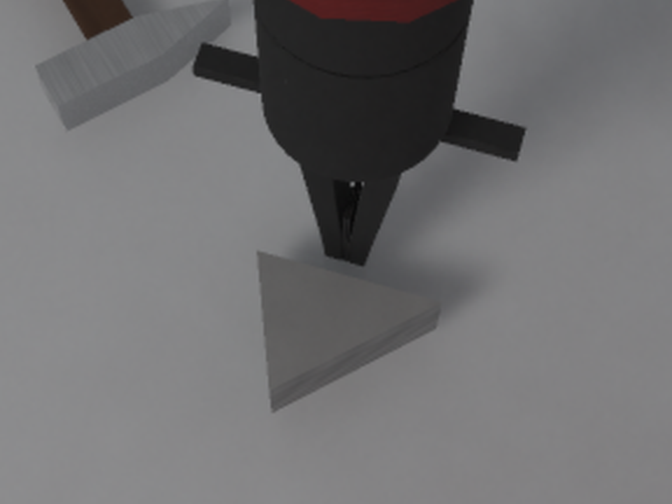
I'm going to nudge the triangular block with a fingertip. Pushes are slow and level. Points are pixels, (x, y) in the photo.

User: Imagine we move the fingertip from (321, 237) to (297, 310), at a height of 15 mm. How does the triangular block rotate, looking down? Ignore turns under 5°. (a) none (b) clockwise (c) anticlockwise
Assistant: c
